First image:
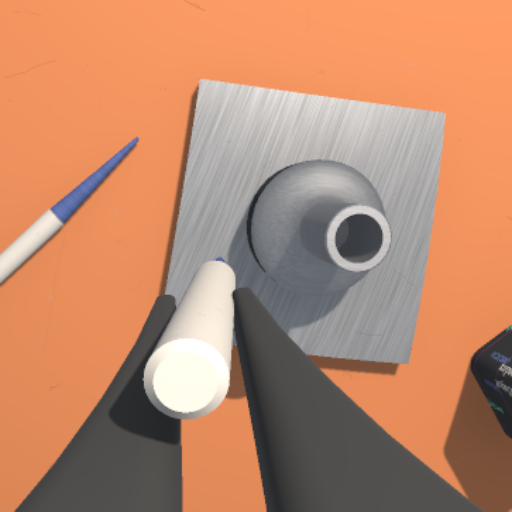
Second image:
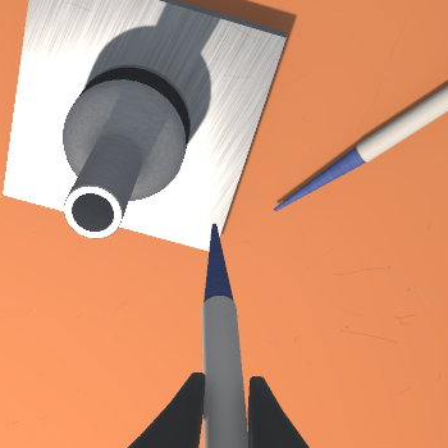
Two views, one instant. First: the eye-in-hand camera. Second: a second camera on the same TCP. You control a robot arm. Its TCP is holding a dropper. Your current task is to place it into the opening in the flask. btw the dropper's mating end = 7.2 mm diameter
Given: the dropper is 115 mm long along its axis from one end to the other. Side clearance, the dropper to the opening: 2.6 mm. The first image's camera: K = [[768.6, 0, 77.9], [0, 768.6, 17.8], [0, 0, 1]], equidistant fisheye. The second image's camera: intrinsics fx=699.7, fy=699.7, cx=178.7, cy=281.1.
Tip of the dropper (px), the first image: [220, 259]
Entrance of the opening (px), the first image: [359, 238]
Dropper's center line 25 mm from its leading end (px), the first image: [217, 271]
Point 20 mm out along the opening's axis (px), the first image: [379, 243]
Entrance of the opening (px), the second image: [92, 212]
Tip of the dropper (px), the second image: [214, 225]
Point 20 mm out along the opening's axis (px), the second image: [77, 247]
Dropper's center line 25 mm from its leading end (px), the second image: [217, 273]
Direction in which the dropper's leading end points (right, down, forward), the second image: [0.02, -0.53, 0.85]
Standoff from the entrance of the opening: 0.53 cm
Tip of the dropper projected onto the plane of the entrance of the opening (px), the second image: [215, 216]
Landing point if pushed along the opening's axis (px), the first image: [219, 257]

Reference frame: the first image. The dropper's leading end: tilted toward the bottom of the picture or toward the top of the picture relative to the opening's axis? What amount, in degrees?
0 degrees

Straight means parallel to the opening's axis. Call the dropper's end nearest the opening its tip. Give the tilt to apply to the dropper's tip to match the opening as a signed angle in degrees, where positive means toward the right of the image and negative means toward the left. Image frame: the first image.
-5°

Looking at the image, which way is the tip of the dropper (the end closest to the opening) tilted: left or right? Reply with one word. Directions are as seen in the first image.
right

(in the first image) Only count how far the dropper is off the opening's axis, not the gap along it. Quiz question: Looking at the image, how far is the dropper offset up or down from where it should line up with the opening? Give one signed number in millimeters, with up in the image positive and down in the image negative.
-3.3 mm

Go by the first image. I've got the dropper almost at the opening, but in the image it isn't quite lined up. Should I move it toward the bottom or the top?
top

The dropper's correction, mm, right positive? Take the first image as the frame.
34.7 mm

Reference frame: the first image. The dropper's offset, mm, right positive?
-34.7 mm
